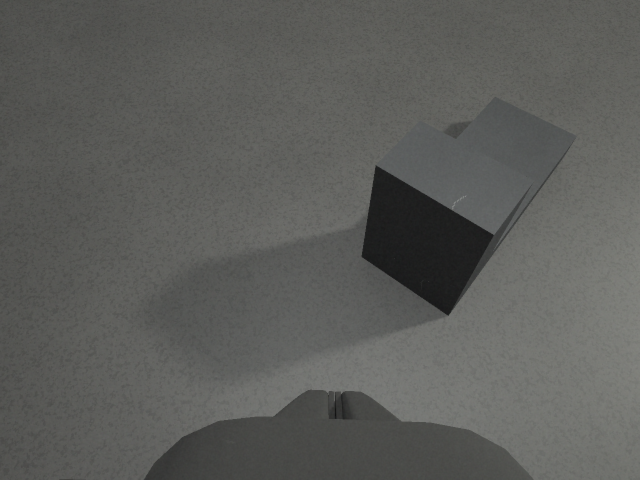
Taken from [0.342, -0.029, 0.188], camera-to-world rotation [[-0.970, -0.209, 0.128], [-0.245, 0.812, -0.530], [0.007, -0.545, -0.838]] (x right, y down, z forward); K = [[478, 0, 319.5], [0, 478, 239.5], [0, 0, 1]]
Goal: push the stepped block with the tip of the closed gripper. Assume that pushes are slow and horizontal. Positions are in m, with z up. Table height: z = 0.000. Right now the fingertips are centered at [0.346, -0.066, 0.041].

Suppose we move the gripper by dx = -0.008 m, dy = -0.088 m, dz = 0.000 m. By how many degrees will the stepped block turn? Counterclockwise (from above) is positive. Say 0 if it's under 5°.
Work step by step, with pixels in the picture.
The push goes from [334, 402] to [406, 186].
In the picture, it goes mostly up.
The center of mass is at [461, 201]. Projected to the push's height, it's at [473, 170].
The push's line passes left of the center of mass.
Pushing up, left of the center of mass, turns it clockwise.
Answer: -10

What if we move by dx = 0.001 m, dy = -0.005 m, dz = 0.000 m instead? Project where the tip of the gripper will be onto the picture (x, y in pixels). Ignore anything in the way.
[335, 385]

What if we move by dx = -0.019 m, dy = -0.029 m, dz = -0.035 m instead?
[397, 363]

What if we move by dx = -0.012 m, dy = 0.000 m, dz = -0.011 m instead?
[370, 421]

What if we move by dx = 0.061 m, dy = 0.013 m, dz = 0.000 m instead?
[127, 393]

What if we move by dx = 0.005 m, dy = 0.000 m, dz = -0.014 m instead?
[318, 410]

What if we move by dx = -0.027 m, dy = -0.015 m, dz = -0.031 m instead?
[414, 401]
